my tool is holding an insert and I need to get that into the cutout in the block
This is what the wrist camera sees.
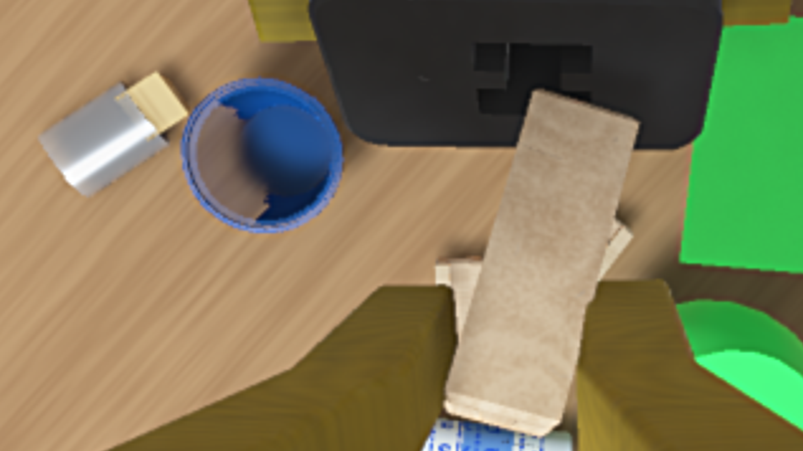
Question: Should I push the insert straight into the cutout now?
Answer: Not yet. Tilt the insert's rear end 14° right and 11° towards the camera, pivoting on its leading end. Turn it 9° counterclockwise, as seen from its rear end. Shift the insert 5.4 mm left. Then push it straight in.
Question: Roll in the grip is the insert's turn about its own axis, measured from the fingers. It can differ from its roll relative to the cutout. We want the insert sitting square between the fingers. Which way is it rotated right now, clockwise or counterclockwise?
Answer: Right now it's rotated clockwise, by 12°.
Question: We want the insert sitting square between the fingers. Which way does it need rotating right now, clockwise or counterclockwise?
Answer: It needs rotating counterclockwise, by 12°.
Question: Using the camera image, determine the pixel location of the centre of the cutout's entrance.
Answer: (533, 81)
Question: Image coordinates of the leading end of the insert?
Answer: (581, 121)
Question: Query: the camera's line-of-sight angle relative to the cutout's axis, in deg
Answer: 53°
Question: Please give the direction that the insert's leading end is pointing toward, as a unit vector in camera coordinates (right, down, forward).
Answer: [0.23, -0.93, 0.28]
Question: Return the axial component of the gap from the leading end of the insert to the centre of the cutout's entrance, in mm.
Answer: 5.7 mm
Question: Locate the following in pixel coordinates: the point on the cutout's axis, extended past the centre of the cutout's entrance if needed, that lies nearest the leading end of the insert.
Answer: (532, 122)
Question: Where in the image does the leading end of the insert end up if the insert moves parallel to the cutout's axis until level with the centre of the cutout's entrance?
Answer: (581, 80)
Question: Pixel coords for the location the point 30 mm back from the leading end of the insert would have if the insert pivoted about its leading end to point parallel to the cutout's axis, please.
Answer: (578, 373)
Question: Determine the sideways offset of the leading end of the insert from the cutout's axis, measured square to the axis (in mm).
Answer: 5.4 mm
